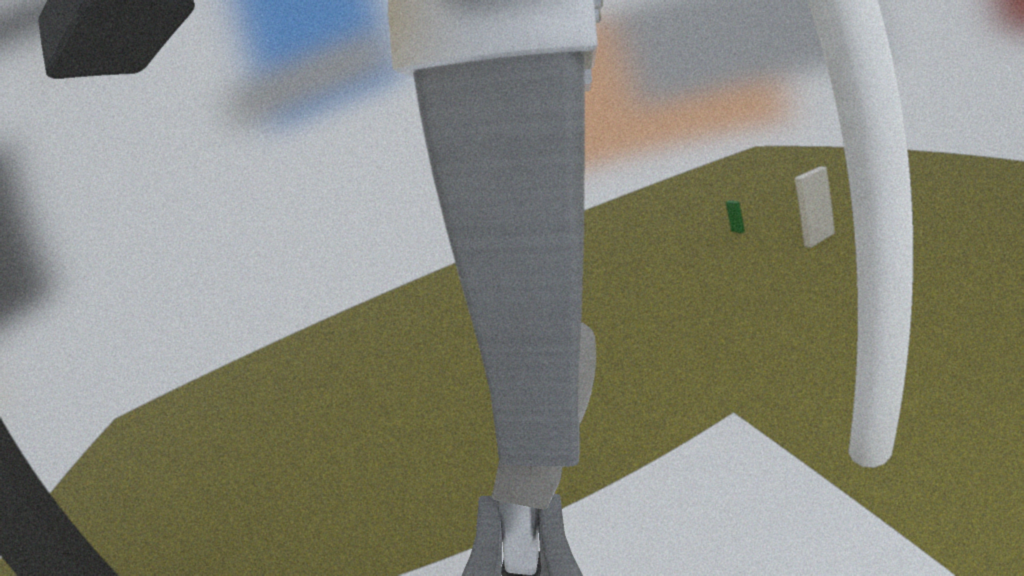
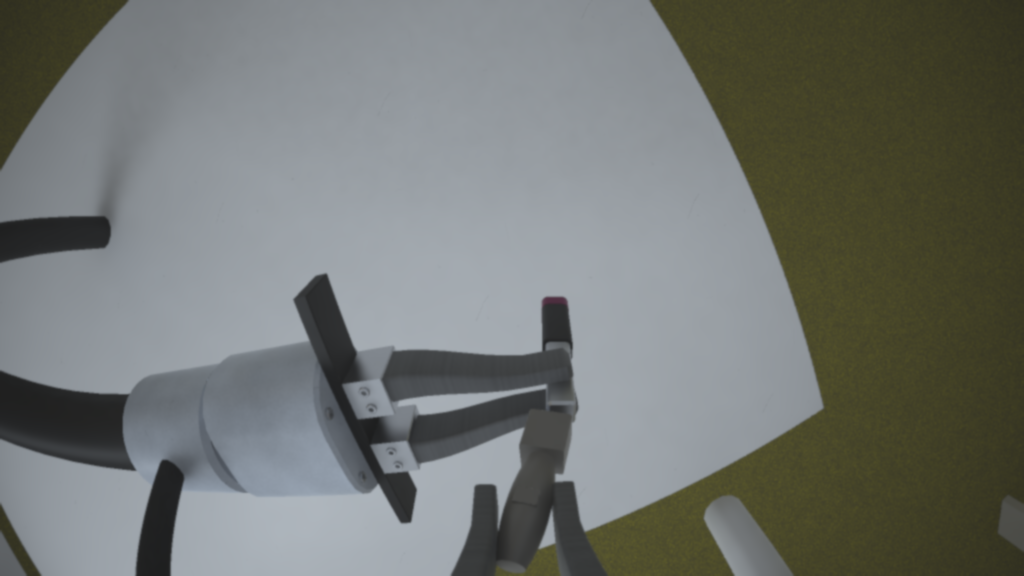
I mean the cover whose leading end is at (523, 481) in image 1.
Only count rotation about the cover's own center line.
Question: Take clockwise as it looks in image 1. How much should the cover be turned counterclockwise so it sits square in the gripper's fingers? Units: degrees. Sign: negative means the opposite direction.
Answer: -2.2

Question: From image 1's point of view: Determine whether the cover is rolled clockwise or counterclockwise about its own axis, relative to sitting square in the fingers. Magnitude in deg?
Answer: 2.2° counterclockwise
